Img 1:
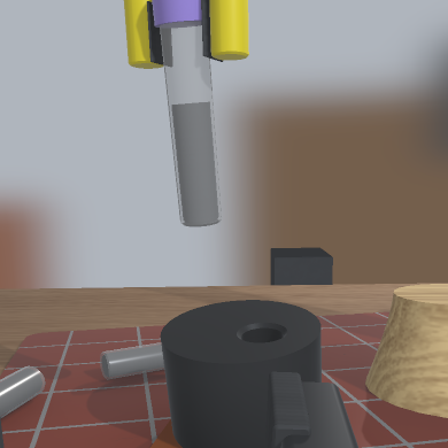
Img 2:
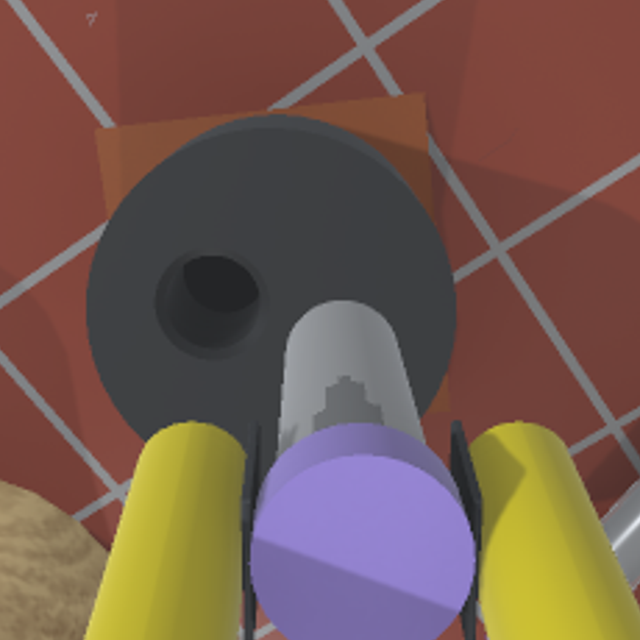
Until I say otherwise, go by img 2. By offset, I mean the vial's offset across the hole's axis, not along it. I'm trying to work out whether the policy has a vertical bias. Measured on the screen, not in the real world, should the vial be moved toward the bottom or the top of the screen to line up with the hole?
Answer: Bottom

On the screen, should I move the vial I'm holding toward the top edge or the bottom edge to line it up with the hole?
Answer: bottom

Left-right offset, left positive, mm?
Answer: -22.2 mm

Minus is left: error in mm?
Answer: 22.2 mm

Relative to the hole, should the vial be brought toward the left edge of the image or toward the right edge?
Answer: It should be brought toward the left edge.
